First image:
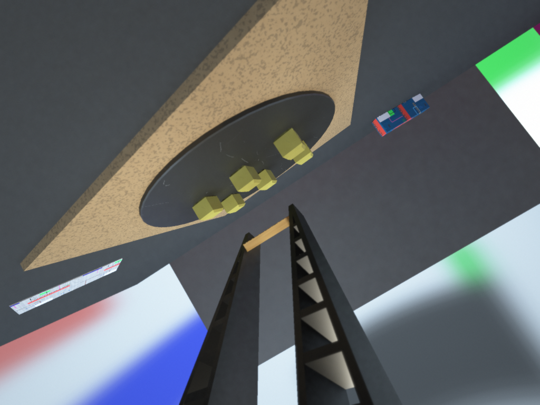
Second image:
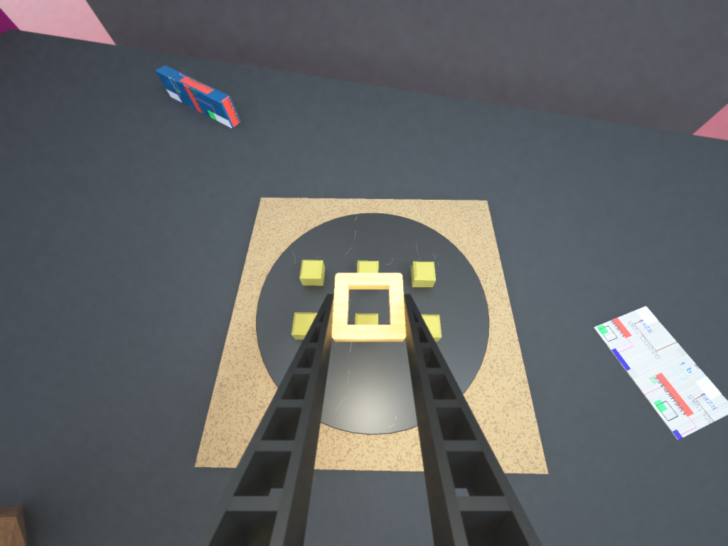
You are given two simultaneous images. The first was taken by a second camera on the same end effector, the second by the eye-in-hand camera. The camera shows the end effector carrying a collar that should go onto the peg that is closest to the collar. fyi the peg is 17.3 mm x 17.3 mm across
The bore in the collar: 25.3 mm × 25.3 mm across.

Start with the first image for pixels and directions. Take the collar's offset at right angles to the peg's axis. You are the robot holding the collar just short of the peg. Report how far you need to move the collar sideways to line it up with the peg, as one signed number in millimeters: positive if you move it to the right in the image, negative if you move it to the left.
+2 mm
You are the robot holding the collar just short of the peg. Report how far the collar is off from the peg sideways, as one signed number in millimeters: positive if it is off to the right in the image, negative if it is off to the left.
-2 mm
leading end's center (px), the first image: (272, 226)
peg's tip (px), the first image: (251, 187)
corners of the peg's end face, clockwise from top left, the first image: (241, 192), (254, 182), (260, 182), (248, 191)
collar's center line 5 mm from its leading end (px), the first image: (275, 231)
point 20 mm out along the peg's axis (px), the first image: (263, 207)
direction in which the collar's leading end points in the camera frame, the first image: [-0.53, -0.84, 0.08]
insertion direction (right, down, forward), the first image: [-0.53, -0.84, 0.08]
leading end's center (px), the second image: (368, 308)
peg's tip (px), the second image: (366, 323)
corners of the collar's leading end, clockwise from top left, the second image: (336, 277), (401, 277), (404, 341), (332, 341)
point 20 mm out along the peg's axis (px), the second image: (366, 314)
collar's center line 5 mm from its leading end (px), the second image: (368, 305)
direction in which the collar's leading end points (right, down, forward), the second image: [0.00, 0.45, 0.89]
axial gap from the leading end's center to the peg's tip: 37 mm
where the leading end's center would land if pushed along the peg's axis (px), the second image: (368, 325)
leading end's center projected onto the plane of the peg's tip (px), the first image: (248, 188)
